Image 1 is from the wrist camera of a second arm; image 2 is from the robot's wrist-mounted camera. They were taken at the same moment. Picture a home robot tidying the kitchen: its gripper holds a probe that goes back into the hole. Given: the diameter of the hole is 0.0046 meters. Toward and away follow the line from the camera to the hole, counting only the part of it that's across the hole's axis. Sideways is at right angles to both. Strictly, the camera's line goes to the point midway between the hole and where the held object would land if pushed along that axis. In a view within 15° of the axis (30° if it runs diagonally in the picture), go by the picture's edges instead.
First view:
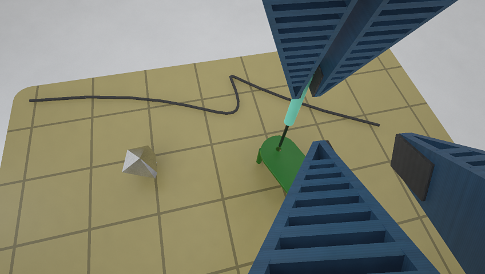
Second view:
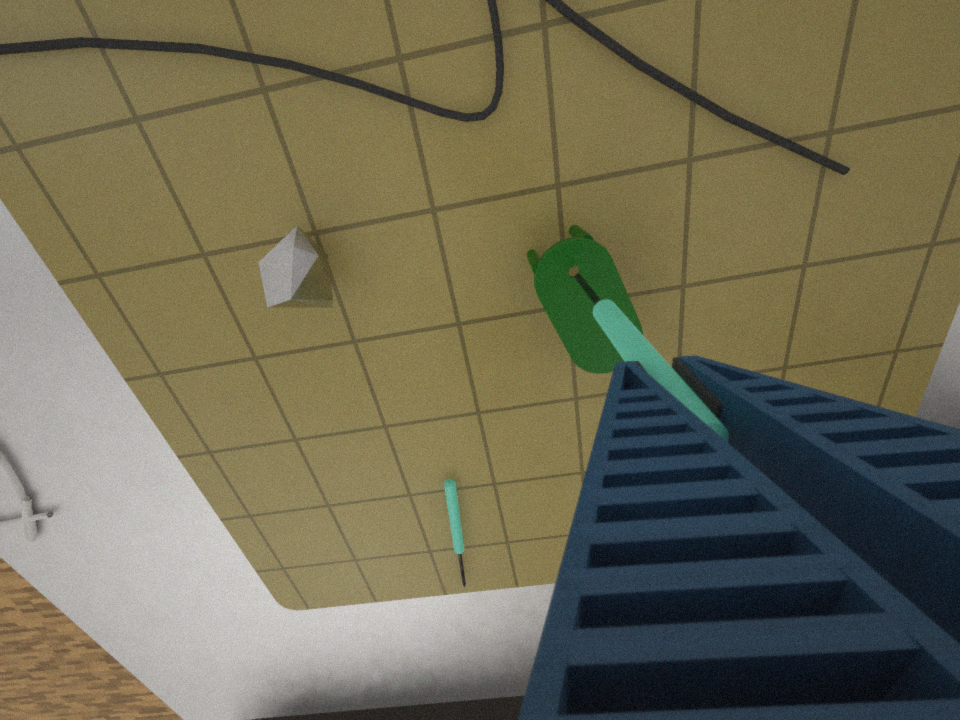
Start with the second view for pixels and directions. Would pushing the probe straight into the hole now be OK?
Yes. It's lined up and straight, so push it straight in.
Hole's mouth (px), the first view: (278, 148)
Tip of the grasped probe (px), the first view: (279, 147)
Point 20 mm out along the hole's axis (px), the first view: (282, 137)
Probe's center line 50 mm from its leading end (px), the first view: (291, 114)
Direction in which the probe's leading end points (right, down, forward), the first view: [-0.05, 0.47, 0.88]
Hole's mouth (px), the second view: (574, 272)
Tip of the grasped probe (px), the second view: (575, 274)
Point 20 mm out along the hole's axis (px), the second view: (586, 287)
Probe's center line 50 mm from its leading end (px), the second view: (613, 321)
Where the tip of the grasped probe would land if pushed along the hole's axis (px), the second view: (574, 272)
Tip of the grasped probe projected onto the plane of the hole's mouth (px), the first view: (278, 148)
